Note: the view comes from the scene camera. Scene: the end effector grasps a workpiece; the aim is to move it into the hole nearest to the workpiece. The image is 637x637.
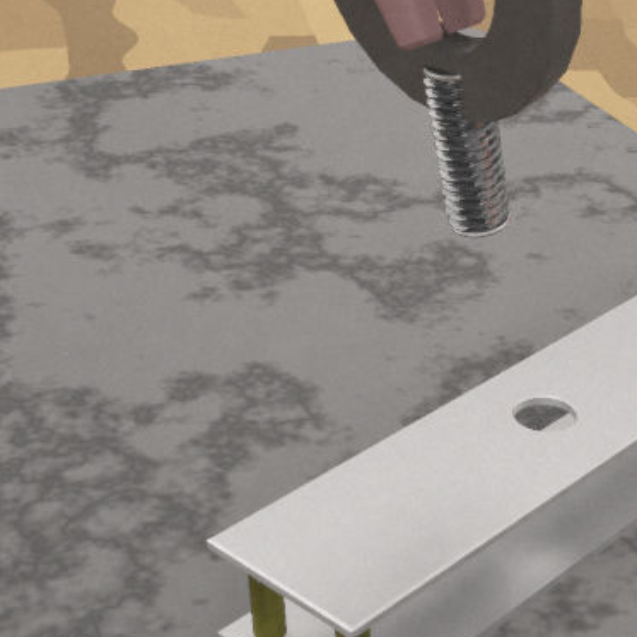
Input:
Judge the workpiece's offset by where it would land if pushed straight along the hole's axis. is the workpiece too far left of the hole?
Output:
yes
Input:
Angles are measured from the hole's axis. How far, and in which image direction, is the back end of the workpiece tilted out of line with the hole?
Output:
9° to the left
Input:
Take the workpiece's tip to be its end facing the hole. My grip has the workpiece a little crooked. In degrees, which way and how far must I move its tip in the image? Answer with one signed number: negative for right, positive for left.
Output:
9°
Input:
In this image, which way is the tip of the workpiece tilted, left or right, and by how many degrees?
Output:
Right, 9 degrees
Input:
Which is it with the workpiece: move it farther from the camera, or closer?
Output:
Move it closer to the camera, 5 mm.
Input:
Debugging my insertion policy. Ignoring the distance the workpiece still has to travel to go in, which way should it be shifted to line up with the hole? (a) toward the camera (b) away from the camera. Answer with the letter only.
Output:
a
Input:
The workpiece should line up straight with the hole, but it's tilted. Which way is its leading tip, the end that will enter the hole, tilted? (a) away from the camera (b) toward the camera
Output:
a
